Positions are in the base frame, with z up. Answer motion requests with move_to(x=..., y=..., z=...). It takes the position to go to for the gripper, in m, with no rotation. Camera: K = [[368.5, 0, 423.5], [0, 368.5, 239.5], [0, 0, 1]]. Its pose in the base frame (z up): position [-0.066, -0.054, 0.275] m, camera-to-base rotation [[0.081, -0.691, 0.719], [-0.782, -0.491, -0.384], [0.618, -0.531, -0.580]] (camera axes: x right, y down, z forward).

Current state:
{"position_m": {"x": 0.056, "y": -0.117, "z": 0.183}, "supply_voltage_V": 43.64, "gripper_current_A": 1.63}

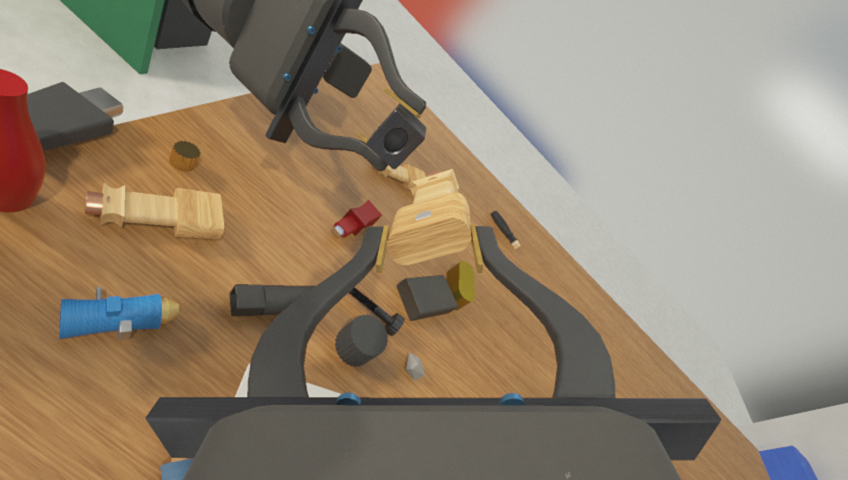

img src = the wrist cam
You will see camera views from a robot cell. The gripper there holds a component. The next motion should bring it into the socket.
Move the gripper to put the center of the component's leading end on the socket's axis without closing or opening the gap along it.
move_to(x=0.061, y=-0.084, z=0.185)
